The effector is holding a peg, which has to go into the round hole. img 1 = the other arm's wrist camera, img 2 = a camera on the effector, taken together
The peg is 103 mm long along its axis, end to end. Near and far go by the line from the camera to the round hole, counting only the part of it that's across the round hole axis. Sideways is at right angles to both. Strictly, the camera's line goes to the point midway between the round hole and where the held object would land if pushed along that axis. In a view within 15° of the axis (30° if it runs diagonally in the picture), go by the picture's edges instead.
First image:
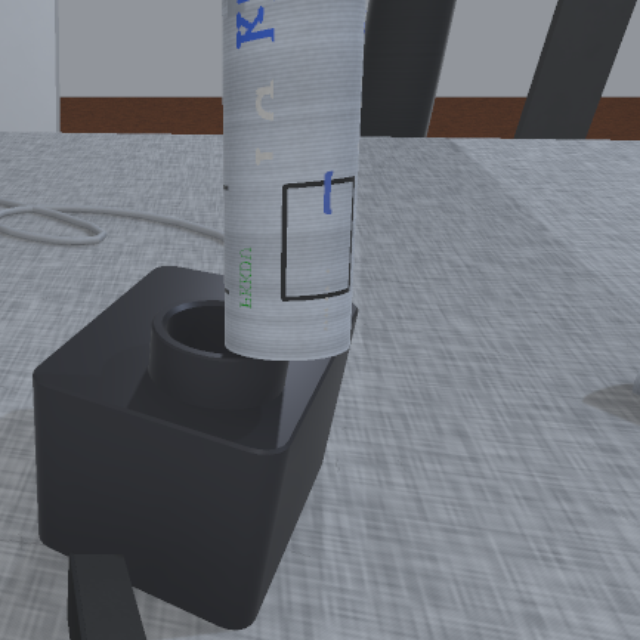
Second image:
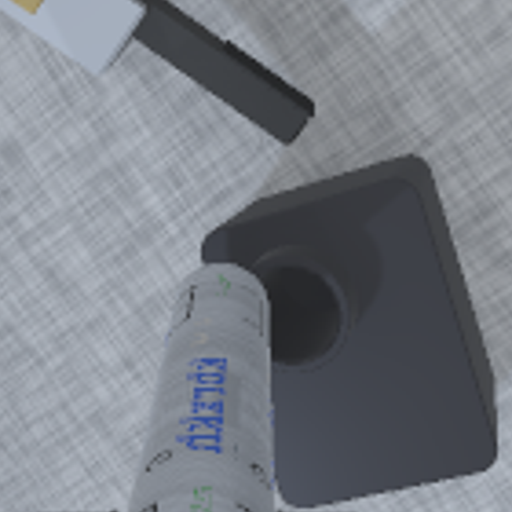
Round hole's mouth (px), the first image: (221, 325)
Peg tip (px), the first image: (285, 343)
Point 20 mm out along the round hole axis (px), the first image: (233, 222)
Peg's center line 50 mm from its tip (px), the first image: (291, 22)
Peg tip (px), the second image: (221, 307)
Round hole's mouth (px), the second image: (289, 315)
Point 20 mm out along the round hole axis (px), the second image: (269, 343)
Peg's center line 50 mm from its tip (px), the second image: (210, 422)
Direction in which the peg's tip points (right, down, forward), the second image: [0.00, -0.28, 0.96]
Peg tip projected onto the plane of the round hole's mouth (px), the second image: (224, 304)
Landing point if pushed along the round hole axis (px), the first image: (283, 355)
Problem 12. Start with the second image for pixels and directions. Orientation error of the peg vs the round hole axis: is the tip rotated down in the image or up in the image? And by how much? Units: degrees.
Up, 6°
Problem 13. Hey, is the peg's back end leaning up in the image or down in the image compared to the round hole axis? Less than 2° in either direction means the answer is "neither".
Down
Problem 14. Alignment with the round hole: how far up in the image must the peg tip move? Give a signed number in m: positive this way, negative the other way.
-0.001
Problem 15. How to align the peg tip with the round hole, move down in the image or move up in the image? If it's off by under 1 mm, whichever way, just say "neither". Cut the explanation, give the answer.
Down
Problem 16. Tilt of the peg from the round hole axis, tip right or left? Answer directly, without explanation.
Left
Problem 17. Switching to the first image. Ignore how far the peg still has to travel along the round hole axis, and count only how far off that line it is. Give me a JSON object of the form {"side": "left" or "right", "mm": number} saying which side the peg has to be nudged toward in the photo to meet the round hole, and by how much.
{"side": "left", "mm": 11}
